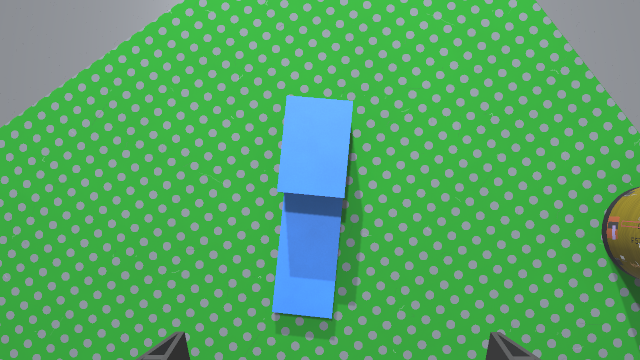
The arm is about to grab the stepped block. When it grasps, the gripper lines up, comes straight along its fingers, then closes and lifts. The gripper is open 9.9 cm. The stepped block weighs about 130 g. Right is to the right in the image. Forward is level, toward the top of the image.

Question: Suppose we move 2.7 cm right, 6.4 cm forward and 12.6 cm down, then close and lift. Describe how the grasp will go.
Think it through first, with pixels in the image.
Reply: Open fingertips: (301, 179) and (449, 177)
Their height above the table: 1.8 cm
Way in: a finger hits the stepped block at (298, 193).
Answer: A finger hits the stepped block on the way in.
